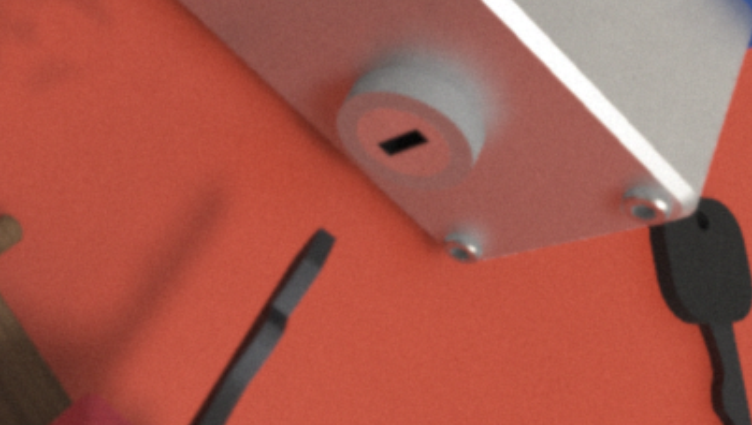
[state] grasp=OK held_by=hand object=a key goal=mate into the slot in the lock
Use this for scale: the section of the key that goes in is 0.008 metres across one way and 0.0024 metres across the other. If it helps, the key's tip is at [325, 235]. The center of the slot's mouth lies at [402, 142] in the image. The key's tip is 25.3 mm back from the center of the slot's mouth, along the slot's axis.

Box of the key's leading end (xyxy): [313, 226, 337, 244]
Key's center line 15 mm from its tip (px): [268, 327]
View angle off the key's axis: 58 degrees
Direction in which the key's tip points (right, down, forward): [0.54, -0.69, 0.48]
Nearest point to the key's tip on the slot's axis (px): [331, 278]
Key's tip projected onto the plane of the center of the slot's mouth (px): [400, 96]
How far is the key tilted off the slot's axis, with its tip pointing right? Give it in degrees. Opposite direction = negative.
3
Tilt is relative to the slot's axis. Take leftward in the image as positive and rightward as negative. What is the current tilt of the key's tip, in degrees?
-3°
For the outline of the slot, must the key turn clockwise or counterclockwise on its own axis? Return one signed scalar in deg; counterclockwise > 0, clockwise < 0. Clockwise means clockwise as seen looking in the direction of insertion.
-15
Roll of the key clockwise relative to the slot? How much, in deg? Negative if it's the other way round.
-15
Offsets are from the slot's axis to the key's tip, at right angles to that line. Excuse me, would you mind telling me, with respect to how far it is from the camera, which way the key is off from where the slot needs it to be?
Too near the camera
